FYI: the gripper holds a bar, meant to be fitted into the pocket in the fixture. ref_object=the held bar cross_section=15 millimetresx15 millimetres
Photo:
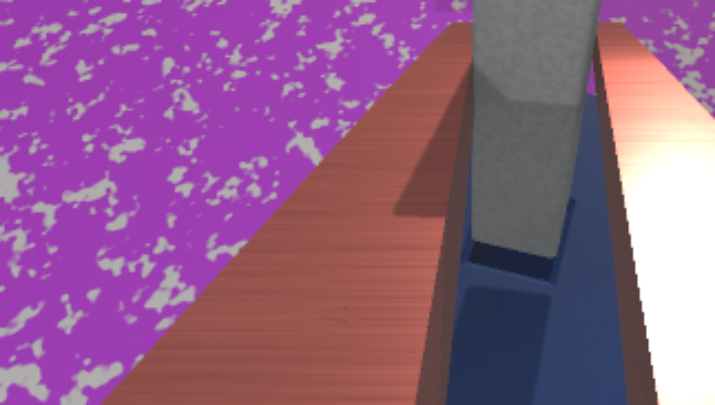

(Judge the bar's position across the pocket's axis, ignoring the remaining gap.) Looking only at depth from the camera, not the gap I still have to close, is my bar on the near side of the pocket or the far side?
It's on the near side.
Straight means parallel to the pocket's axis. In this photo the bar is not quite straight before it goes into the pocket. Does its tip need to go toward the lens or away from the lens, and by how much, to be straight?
Away from the lens, 3.3°
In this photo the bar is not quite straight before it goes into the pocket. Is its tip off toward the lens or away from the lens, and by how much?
Toward the lens, 3.3°
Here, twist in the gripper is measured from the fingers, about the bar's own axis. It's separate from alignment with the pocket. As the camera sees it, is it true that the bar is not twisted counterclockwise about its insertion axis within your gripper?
Yes
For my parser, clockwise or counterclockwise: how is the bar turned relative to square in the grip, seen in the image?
clockwise
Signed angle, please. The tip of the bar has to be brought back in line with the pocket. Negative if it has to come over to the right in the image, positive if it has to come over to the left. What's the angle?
-3.7°
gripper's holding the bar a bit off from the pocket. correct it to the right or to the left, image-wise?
to the left
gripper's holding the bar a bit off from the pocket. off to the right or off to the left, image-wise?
to the right
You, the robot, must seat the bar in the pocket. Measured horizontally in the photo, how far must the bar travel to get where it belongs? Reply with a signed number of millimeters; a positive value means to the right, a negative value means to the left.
-0.7 mm
